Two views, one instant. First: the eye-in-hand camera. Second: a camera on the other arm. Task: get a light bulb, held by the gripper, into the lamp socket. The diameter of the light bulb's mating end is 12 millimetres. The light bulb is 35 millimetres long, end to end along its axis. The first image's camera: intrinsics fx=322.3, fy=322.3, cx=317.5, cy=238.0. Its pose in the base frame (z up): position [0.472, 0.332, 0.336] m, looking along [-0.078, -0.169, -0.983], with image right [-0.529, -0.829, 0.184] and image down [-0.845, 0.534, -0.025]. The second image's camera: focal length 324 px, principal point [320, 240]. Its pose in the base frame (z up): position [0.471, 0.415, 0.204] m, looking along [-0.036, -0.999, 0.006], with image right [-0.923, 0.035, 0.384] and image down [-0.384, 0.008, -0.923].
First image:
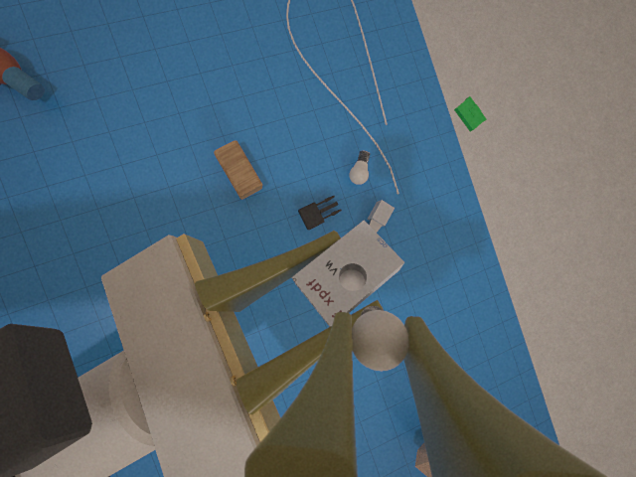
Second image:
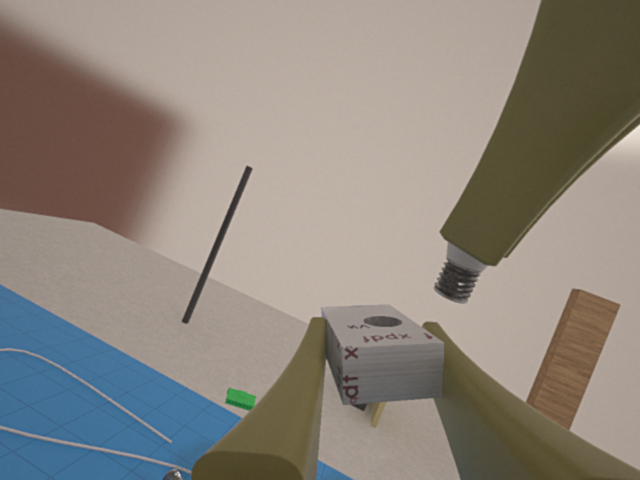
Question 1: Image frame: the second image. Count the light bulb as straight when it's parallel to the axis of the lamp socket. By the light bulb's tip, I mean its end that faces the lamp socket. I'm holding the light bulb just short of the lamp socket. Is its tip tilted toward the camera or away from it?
Away from the camera.
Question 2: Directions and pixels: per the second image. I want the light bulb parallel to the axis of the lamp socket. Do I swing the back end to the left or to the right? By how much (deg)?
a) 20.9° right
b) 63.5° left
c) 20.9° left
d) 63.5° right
c
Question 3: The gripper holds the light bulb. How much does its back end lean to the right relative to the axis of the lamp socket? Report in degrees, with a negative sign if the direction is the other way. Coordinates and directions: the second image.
20.9
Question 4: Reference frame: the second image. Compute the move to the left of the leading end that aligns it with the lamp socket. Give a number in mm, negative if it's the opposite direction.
22.1
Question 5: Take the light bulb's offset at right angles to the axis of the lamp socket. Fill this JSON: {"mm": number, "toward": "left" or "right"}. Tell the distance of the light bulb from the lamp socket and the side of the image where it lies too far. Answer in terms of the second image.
{"mm": 22.1, "toward": "right"}
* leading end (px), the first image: [373, 319]
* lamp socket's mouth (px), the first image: [352, 277]
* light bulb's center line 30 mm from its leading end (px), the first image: [380, 345]
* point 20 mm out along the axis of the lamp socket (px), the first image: [354, 266]
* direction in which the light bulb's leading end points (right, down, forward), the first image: [0.09, -0.04, 1.00]
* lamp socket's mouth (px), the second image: [382, 321]
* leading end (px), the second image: [449, 295]
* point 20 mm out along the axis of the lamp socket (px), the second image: [382, 264]
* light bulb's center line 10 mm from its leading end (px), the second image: [461, 268]
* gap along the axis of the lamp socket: 10.0 mm
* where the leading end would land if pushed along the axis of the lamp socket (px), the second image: [449, 324]
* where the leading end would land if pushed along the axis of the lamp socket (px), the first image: [371, 321]
